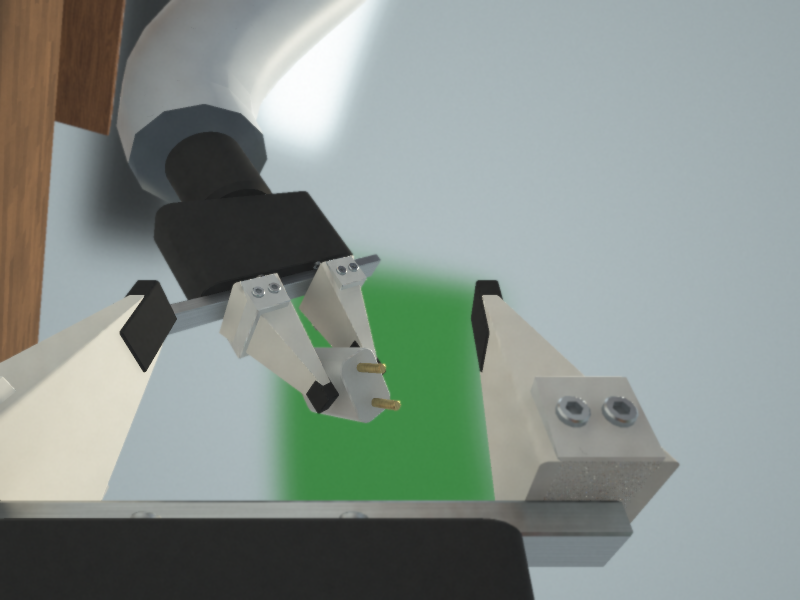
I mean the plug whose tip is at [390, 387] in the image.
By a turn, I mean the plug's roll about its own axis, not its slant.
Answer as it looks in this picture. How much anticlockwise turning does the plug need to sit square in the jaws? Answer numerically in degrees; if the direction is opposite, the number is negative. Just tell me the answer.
-9

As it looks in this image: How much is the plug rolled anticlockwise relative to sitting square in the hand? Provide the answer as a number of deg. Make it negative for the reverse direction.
+9

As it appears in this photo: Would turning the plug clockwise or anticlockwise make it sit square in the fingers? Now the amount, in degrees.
Clockwise, 9 deg
